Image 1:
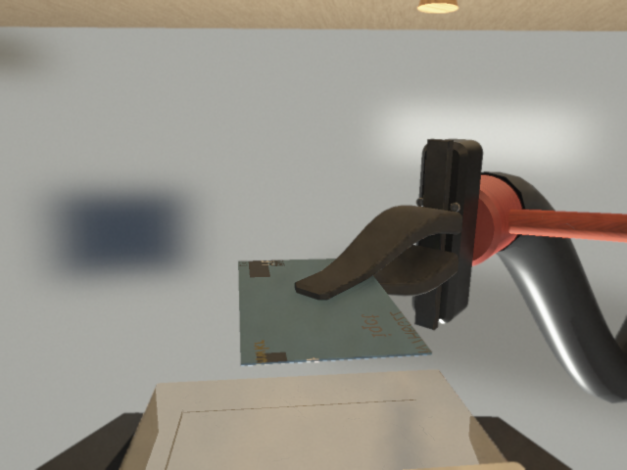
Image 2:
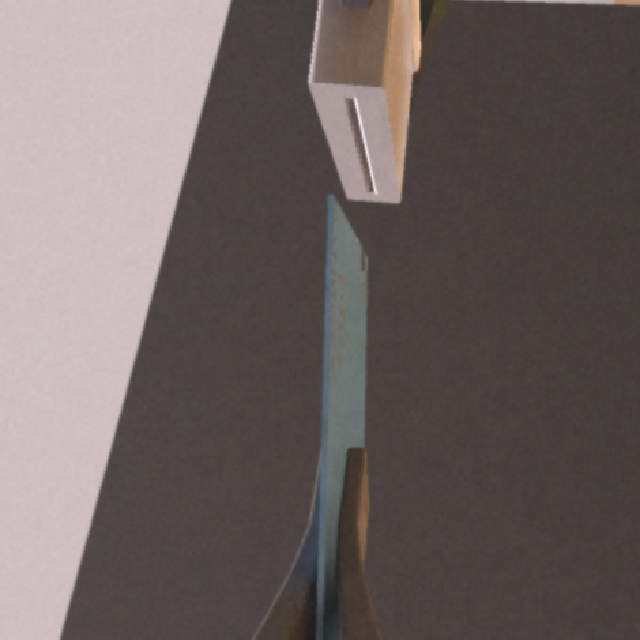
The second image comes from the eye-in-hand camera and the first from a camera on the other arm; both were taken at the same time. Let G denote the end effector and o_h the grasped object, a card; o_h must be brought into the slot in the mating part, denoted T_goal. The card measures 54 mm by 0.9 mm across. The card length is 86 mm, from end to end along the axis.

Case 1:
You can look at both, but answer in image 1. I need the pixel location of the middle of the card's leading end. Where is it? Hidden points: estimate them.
[339, 359]
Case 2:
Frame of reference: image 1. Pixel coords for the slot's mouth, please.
[302, 402]
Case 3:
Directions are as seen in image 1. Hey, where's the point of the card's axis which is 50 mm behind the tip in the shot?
[312, 290]
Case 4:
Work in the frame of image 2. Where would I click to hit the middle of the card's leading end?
[351, 230]
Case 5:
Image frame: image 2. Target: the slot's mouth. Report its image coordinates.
[362, 153]
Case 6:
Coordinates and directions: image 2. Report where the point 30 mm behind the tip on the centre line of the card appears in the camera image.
[347, 392]
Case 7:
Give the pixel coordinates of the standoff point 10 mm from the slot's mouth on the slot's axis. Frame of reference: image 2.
[357, 199]
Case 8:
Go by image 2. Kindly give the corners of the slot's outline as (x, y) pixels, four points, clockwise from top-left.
[346, 101], [354, 102], [374, 192], [369, 192]
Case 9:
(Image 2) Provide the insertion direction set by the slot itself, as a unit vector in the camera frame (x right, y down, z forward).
[0.08, -0.96, 0.26]
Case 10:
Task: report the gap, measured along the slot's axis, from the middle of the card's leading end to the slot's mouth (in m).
0.0198 m
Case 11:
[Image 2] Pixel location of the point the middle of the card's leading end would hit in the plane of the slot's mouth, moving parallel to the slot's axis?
[361, 132]
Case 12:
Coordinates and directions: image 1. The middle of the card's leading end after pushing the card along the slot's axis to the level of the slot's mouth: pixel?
[351, 396]
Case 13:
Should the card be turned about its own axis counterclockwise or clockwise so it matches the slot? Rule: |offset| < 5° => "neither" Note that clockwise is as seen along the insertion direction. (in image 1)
neither
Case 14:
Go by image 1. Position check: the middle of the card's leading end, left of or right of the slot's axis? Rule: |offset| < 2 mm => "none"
Right
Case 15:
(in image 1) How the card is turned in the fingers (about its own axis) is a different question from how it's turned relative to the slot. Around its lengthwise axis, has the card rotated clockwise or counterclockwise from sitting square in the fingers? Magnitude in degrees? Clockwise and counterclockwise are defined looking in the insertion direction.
Counterclockwise, 1°
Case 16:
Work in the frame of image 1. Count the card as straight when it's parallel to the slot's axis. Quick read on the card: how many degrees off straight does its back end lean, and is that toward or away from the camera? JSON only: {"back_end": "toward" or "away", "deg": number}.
{"back_end": "toward", "deg": 5}
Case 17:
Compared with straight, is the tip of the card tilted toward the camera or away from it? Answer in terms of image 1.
The tip is tilted 5° away from the camera.
